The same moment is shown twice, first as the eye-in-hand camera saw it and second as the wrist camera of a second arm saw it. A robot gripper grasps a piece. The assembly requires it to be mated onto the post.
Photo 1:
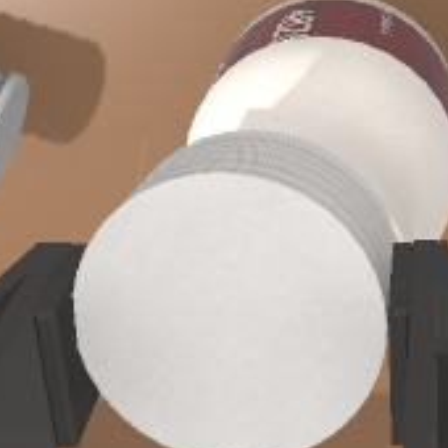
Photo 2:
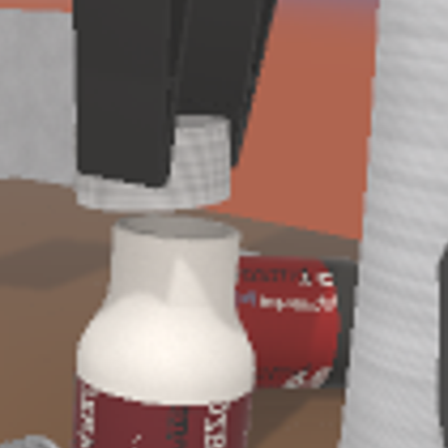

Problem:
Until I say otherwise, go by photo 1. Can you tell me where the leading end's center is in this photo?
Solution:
(260, 264)

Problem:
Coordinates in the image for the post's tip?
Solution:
(298, 274)

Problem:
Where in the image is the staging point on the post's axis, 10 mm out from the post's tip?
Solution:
(288, 315)

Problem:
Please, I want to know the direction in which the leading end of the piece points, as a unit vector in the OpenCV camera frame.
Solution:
[0.04, -0.28, 0.96]

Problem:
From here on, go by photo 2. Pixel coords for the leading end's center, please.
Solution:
(153, 197)

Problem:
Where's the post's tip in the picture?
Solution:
(177, 226)

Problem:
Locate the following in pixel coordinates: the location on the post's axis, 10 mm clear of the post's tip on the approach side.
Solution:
(181, 181)

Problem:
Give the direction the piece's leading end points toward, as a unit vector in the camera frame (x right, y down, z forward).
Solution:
[0.05, 0.93, 0.37]

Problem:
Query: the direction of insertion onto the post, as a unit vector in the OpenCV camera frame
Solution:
[-0.06, 0.93, 0.37]

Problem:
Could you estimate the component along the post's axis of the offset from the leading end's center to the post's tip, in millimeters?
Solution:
6.1

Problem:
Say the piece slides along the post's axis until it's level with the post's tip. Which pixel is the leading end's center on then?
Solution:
(151, 225)

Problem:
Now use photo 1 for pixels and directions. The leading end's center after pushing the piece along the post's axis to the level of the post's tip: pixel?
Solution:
(267, 240)

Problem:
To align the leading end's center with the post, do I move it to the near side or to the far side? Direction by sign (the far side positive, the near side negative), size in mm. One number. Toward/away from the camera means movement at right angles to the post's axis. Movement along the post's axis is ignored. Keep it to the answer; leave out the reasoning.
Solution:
3.5

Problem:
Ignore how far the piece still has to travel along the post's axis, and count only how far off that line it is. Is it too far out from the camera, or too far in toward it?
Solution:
Too far in toward the camera, 3.5 mm.

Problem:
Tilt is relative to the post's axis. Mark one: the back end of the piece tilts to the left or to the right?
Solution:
left

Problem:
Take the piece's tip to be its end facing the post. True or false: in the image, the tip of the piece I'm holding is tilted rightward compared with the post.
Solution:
True

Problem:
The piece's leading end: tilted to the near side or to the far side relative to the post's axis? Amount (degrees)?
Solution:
5° to the far side
